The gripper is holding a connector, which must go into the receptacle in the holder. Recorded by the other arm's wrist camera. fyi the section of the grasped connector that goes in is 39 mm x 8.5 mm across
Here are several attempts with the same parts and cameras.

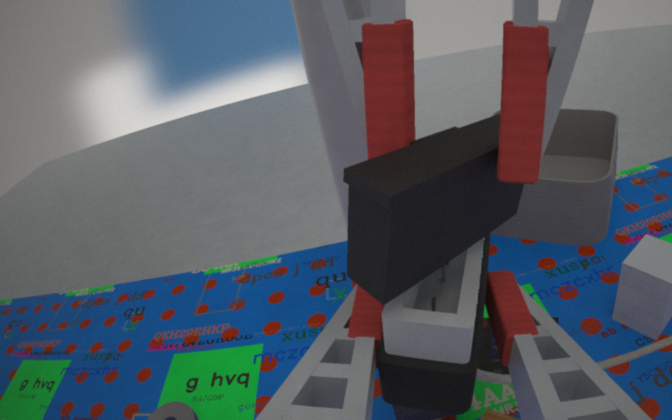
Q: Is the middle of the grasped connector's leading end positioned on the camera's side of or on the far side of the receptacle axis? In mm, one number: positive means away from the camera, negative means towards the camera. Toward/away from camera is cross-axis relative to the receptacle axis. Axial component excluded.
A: -5
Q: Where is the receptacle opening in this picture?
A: (446, 241)
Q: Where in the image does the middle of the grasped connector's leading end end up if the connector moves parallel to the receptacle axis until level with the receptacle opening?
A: (443, 255)

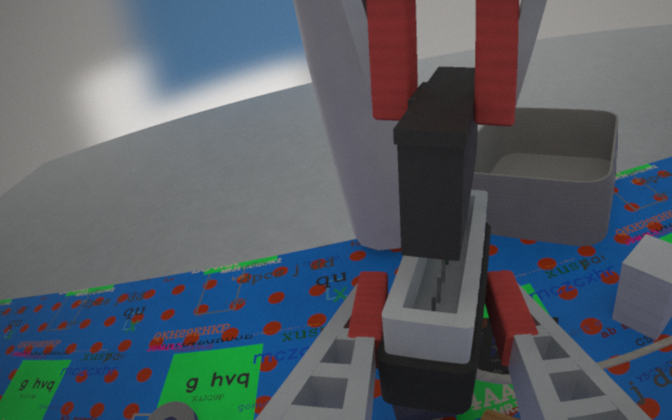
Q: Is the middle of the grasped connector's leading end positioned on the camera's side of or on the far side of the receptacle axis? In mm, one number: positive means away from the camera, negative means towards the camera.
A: 0
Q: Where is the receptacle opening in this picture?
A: (446, 241)
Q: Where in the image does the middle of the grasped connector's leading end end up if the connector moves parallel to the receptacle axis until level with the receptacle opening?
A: (446, 241)
